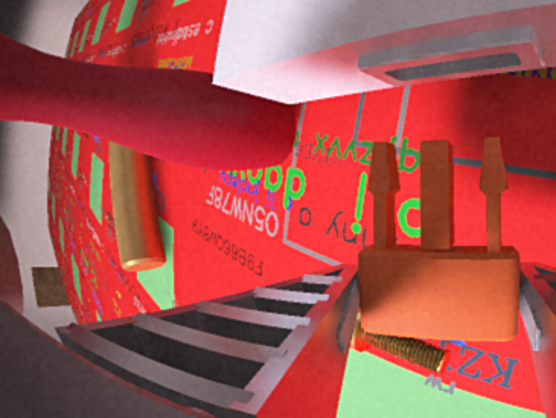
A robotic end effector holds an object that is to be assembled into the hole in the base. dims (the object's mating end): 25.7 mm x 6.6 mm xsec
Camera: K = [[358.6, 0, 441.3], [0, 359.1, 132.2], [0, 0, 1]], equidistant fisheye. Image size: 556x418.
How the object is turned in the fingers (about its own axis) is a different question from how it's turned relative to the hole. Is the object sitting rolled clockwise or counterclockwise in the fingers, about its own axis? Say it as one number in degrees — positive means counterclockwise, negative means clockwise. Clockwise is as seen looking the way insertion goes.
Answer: 11

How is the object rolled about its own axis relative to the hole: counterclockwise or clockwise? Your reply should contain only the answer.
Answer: clockwise

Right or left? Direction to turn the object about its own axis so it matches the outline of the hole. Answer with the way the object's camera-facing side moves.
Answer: left

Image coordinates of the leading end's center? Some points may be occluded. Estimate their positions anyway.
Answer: [437, 141]

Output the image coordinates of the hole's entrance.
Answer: [451, 67]

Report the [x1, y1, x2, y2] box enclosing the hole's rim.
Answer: [381, 51, 523, 81]

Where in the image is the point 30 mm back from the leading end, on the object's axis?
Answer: [438, 300]

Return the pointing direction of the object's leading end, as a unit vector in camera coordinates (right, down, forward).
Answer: [-0.01, -0.99, 0.14]

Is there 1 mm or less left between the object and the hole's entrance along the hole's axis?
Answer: no

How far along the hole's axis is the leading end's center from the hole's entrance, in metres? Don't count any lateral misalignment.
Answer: 0.0141 m

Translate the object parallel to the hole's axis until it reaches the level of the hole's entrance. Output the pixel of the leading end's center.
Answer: [436, 69]
